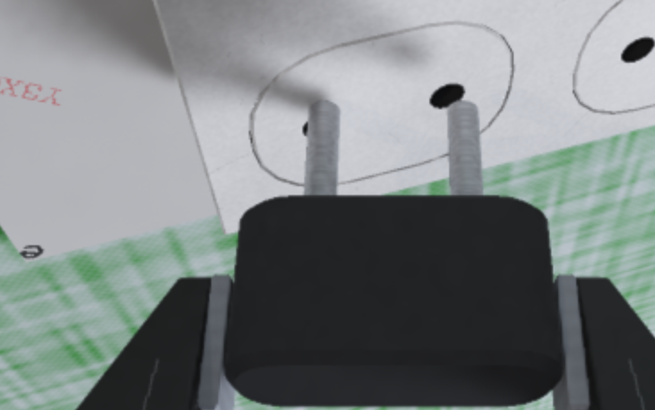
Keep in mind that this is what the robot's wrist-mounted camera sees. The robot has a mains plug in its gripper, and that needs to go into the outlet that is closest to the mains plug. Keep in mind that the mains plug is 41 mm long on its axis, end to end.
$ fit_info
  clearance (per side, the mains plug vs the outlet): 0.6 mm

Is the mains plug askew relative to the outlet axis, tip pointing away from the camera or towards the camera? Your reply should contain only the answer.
Away
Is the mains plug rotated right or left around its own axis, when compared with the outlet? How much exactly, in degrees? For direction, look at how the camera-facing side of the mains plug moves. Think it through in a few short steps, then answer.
Across its tip, its midline runs from (309, 108) to (477, 108)
Matched to the outlet, that would run from (309, 108) to (477, 108)
So it's rolled about 0°
Final answer: 0 deg
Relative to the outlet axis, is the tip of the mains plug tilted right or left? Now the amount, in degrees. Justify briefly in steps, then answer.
Tip at (393, 108)
30 mm back along its center line: (393, 300)
If it were straight, that would be at (465, 292)
The difference has a component of 69.7 px left
At about 8.21 px/mm, that's 69.7 / 8.21 = 8.5 mm
Its tail end leans asin(8.5 / 30) = 16° that way, so its tip points right
Final answer: 16 deg right
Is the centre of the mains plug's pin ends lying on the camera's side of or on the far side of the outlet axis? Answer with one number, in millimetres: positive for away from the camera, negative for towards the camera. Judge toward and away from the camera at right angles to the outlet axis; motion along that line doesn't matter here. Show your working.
Tip at (393, 108), outlet at (384, 111)
Gap along the axis ≈ 3.4 mm
Pushed straight in, it lands at (386, 89)
Its miss has a component of 19.6 px towards the camera
Scale that way ≈ 4.34 px/mm
Offset = 19.6 / 4.34 = 4.5 mm
Final answer: -4.5
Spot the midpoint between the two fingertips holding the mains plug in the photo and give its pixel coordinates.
(393, 292)
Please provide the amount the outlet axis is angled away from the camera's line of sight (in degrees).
53
